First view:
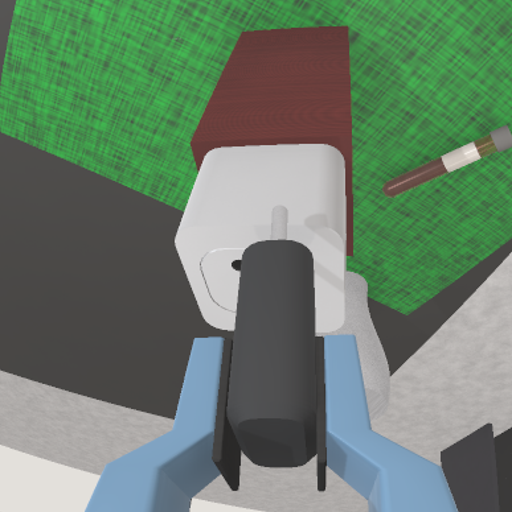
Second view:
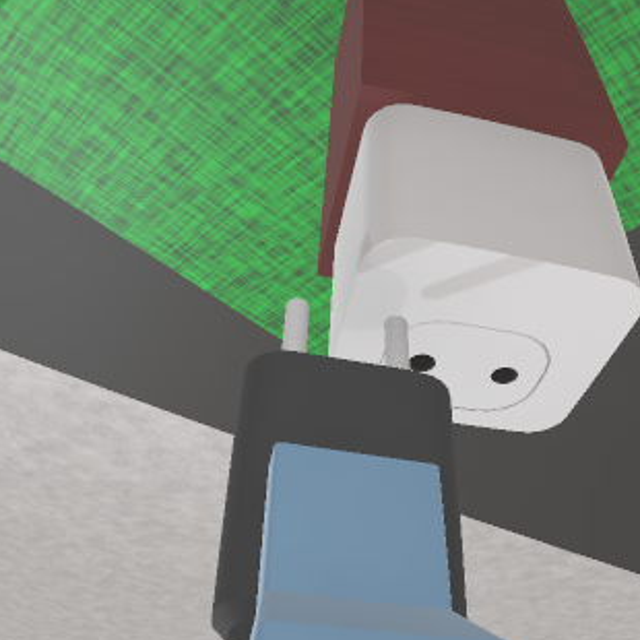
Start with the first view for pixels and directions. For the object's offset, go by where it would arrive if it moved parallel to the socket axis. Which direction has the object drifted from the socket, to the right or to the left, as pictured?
It has drifted to the right.

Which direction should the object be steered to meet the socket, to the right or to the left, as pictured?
It should be steered to the left.

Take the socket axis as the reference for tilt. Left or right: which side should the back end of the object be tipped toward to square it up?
Left

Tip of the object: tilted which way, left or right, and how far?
4° to the left

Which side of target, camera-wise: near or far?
Near.

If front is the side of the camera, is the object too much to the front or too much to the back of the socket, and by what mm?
Too much to the front, 32.2 mm.
